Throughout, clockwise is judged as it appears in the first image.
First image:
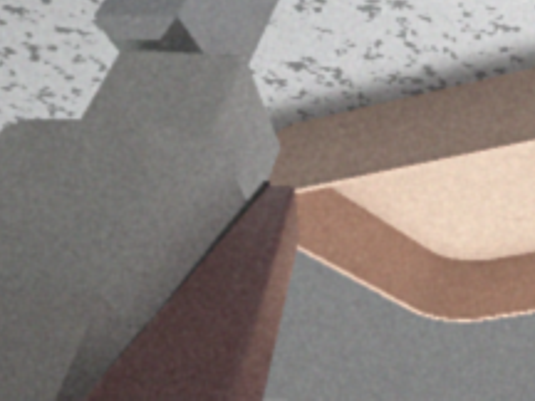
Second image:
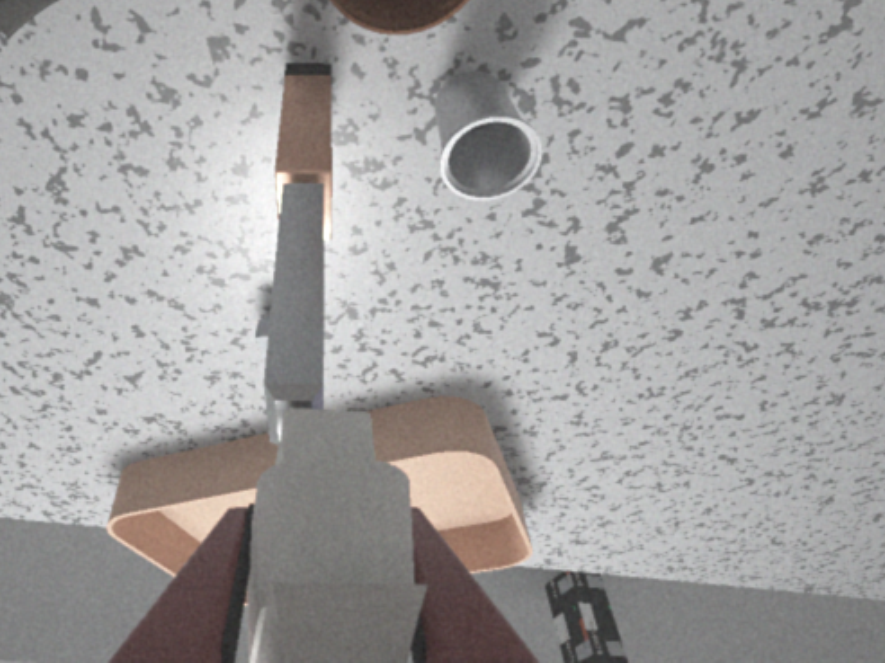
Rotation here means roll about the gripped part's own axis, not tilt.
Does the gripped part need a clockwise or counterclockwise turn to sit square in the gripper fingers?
Counterclockwise
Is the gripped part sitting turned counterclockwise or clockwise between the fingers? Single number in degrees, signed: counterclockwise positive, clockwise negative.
-7.7
